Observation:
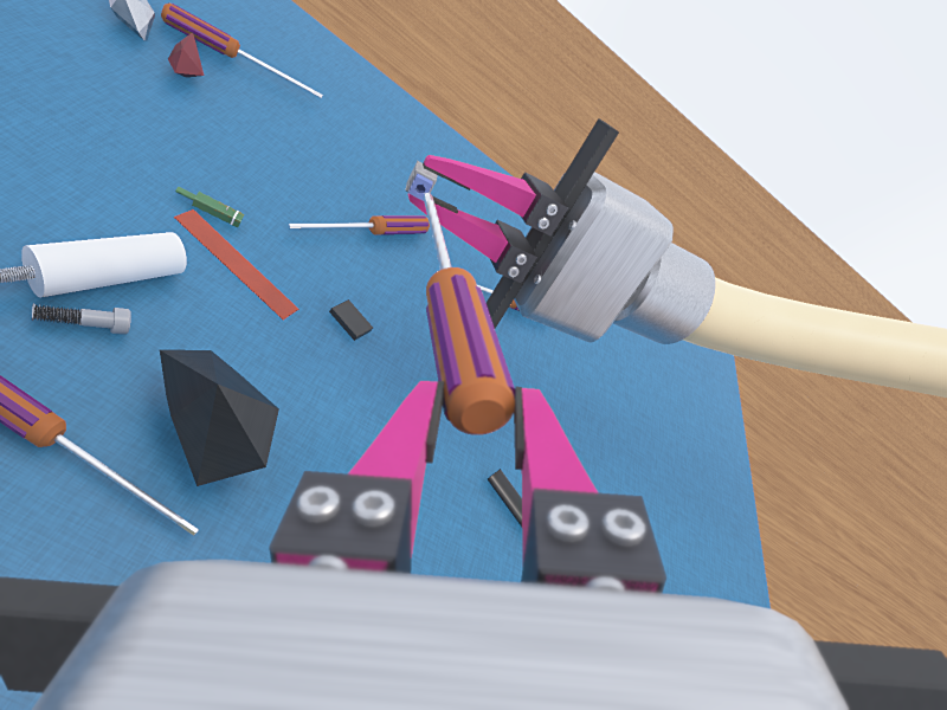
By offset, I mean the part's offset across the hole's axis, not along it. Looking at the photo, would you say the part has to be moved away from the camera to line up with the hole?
Yes
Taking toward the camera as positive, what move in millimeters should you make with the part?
-2.5 mm
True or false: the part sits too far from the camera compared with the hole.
False
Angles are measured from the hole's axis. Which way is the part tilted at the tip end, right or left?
Left
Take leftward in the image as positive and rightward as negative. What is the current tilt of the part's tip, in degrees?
7°
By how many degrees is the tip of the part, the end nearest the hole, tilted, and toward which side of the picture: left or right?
7° to the left
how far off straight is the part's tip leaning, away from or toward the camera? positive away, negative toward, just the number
-3°
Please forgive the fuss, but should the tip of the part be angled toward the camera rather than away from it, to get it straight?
No
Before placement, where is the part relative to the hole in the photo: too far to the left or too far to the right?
It's too far to the right.
